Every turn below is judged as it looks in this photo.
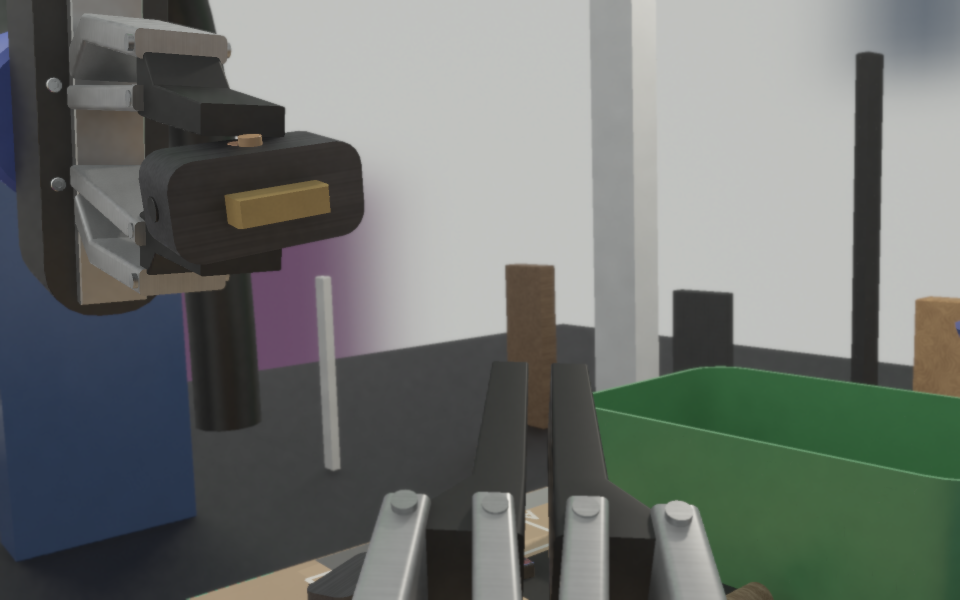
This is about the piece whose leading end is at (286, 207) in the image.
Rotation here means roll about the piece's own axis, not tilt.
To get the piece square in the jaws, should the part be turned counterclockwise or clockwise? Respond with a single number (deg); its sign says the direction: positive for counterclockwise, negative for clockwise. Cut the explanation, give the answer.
-8
